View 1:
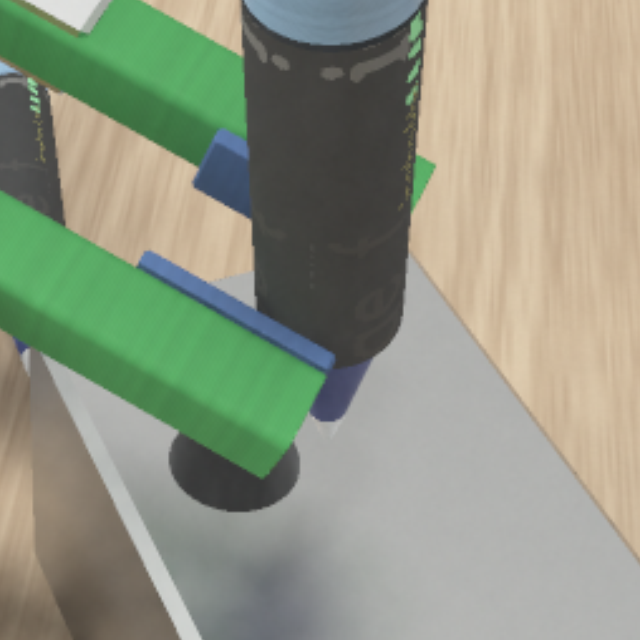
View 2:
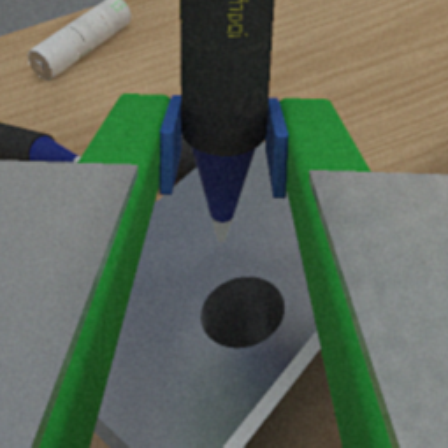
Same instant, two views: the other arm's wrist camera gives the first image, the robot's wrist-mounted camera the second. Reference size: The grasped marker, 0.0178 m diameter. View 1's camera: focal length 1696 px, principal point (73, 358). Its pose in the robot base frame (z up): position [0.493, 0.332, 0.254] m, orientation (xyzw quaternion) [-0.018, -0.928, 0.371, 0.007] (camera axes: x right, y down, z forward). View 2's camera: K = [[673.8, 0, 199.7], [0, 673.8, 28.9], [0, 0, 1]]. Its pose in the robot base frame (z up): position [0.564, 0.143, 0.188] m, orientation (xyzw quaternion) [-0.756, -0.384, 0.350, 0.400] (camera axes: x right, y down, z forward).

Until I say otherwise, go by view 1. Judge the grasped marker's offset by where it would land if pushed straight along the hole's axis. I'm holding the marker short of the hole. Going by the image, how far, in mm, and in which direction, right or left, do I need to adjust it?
12.3 mm, left

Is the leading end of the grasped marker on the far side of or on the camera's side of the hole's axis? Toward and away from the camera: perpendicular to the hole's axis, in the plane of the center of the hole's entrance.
camera's side

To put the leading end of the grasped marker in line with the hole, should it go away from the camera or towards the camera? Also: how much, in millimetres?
away, 1.0 mm

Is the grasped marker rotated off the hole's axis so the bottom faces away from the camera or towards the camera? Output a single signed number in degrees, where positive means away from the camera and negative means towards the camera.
12

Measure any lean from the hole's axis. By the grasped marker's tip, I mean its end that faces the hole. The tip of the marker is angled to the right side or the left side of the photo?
It is angled to the right side.

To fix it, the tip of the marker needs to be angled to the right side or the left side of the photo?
It needs to be angled to the left side.
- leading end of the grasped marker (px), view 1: (327, 433)
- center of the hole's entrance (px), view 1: (234, 460)
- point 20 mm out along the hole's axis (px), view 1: (244, 364)
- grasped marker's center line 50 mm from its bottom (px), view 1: (330, 214)
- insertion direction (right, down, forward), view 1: [0.00, 0.69, 0.72]
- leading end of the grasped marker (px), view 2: (221, 239)
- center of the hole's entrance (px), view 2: (242, 310)
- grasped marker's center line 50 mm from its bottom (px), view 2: (225, 50)
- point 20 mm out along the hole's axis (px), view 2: (223, 243)
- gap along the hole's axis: 9.6 mm
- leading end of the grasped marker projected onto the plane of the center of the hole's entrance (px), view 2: (229, 269)
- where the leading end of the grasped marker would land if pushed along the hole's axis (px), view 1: (319, 478)
